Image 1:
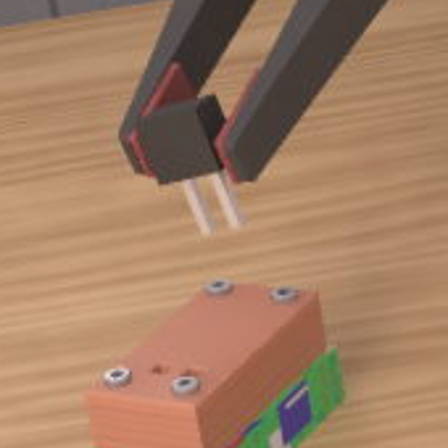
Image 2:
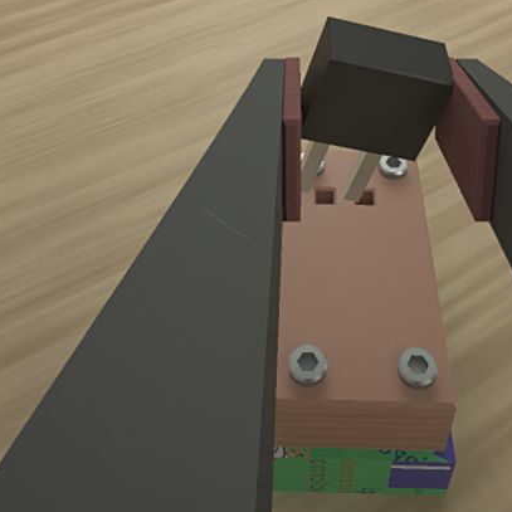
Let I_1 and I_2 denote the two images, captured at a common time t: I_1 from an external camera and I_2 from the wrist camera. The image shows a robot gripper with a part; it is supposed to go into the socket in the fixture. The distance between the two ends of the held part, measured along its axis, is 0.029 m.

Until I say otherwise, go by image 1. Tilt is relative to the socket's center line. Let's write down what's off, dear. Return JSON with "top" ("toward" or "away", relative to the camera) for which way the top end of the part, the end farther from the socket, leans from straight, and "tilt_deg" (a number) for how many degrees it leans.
{"top": "away", "tilt_deg": 10}
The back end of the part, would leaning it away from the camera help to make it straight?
No
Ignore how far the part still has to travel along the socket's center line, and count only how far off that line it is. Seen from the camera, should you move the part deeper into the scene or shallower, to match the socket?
Shallower
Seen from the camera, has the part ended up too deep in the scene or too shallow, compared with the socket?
Too deep
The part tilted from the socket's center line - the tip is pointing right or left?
Right
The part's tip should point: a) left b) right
a
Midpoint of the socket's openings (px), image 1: (177, 370)
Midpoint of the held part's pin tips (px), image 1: (224, 228)
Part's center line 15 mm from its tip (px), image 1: (198, 166)
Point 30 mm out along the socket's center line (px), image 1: (153, 245)
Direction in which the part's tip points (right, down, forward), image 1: [0.37, 0.91, 0.21]
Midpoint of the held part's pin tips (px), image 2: (325, 190)
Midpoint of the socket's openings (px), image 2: (344, 196)
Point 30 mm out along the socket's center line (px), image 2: (352, 80)
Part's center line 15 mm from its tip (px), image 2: (356, 123)
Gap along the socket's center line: 24.6 mm
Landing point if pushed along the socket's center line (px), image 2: (322, 284)
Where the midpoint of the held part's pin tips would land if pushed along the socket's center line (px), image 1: (242, 329)
